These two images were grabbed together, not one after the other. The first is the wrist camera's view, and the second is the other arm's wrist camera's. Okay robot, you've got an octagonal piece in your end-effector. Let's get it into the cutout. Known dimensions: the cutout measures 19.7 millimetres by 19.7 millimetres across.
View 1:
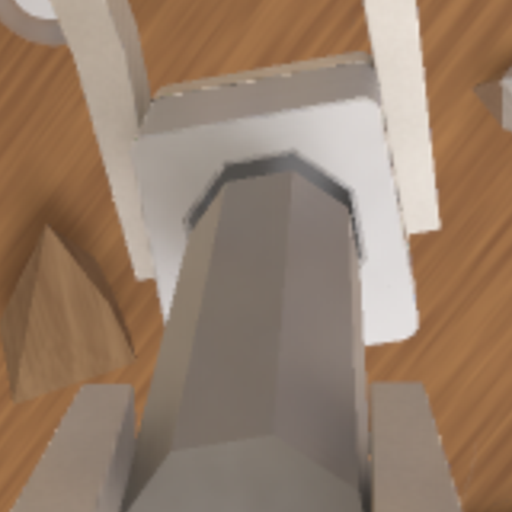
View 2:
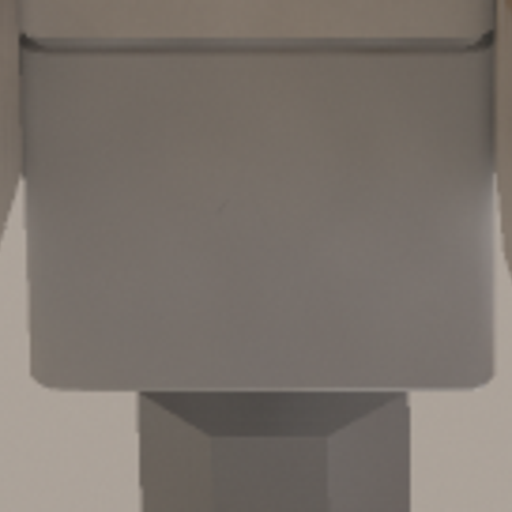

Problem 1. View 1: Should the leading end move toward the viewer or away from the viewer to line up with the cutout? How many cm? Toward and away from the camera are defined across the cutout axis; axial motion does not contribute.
0.00 cm
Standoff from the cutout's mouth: 0.65 cm

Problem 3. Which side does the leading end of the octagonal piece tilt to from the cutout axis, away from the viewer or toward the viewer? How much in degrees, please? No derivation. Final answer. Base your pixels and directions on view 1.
0 degrees
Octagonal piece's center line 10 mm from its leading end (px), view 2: [278, 488]
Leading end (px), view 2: [275, 361]
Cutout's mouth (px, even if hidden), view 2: [271, 276]

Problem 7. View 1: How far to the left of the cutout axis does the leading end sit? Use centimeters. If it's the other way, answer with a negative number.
-0.02
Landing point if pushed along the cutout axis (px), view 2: [274, 276]
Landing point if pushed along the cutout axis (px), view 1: [276, 238]
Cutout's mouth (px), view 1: [274, 239]
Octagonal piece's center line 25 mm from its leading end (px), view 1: [268, 319]
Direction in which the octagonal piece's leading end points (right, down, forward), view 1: [0.04, -0.20, 0.98]
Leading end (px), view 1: [274, 253]
